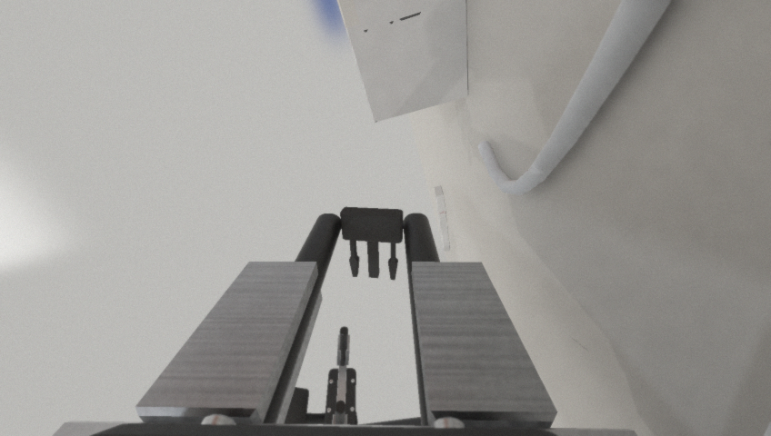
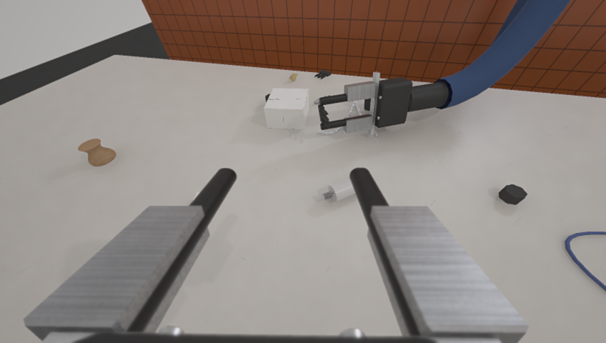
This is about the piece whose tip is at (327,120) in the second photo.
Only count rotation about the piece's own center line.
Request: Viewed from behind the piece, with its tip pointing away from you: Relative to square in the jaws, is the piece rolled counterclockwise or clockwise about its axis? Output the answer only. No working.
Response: Clockwise
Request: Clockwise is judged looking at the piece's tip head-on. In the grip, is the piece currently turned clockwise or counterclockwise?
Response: Counterclockwise
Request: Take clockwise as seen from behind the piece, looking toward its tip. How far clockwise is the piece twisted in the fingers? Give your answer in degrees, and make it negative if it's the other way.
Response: 7
